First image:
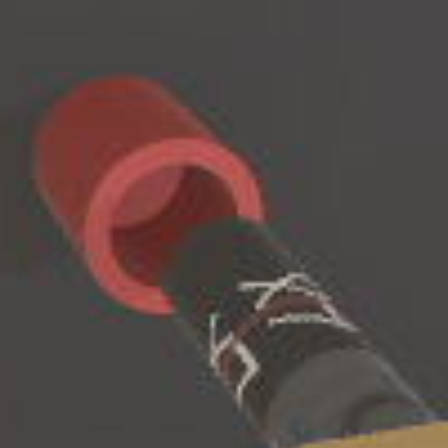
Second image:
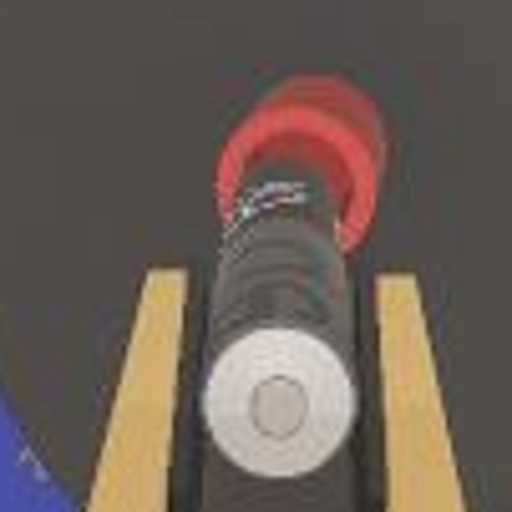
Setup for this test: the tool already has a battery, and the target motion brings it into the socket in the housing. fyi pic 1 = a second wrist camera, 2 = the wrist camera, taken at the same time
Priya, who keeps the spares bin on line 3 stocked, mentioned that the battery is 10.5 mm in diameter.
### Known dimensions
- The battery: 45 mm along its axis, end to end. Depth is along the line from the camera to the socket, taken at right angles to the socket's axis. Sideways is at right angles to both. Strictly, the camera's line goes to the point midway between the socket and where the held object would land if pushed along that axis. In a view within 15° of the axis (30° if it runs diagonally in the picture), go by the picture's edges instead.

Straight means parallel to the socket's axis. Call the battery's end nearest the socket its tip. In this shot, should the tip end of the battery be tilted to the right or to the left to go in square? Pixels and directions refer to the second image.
It should be tilted to the right.
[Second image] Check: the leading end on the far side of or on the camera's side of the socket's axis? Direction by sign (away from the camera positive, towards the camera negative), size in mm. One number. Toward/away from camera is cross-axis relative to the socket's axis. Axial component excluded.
-0.5
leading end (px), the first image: [217, 268]
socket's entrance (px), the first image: [174, 227]
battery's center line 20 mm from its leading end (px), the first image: [324, 400]
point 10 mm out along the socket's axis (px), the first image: [212, 271]
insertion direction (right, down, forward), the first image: [-0.47, -0.21, 0.86]
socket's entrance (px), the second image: [295, 188]
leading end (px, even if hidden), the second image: [282, 209]
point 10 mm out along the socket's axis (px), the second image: [282, 214]
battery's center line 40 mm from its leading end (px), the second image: [279, 377]
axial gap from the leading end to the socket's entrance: 10.0 mm
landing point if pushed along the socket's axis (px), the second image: [295, 183]
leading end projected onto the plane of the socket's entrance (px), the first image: [179, 224]
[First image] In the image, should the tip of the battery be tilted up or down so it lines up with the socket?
down
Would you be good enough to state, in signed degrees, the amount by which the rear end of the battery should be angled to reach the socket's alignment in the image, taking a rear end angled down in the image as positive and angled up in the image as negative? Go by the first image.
-7°
